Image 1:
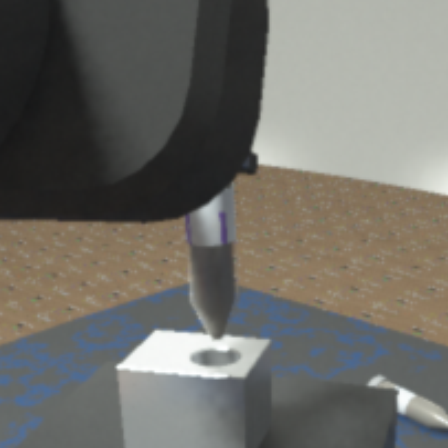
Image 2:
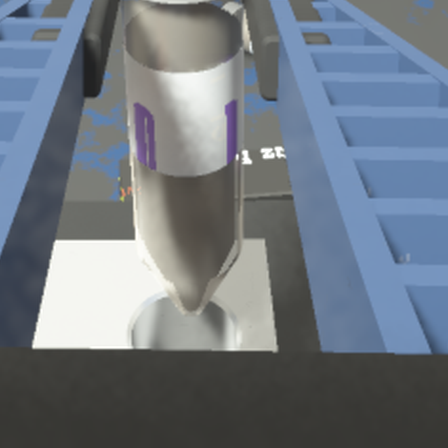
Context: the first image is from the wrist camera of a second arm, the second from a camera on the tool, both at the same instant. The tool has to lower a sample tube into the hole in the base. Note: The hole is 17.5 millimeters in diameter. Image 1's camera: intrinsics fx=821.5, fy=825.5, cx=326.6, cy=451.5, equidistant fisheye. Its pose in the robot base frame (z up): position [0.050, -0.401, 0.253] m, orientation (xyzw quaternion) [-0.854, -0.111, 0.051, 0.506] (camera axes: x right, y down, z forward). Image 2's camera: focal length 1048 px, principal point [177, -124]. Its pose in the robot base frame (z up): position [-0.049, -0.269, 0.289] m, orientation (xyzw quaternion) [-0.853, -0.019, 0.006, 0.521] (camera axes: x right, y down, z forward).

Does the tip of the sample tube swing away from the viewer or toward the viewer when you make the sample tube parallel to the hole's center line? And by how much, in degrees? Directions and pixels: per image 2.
toward, 1°

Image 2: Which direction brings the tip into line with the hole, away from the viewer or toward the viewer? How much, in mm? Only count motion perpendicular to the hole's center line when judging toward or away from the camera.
0 mm

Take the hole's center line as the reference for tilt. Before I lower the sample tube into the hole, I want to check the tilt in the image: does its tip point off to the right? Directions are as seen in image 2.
Yes

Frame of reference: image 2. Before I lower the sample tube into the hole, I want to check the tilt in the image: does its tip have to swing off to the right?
No

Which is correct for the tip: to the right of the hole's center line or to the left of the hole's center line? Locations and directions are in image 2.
right

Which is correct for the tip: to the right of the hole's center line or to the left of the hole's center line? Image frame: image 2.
right
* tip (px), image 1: [217, 339]
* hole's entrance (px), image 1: [215, 356]
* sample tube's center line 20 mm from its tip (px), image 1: [214, 285]
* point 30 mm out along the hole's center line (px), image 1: [212, 275]
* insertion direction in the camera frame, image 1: [-0.02, 0.88, 0.48]
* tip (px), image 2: [191, 305]
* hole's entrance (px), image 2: [183, 333]
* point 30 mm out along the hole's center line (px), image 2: [186, 198]
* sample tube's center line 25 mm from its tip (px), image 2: [187, 192]
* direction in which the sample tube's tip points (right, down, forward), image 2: [0.03, 0.88, 0.47]
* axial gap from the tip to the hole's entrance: 6 mm
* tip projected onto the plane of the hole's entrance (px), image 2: [190, 332]
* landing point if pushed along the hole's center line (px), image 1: [218, 356]

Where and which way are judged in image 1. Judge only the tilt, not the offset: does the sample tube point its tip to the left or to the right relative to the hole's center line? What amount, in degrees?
right, 2°

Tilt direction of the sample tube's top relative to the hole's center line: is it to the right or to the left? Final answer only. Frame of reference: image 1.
left
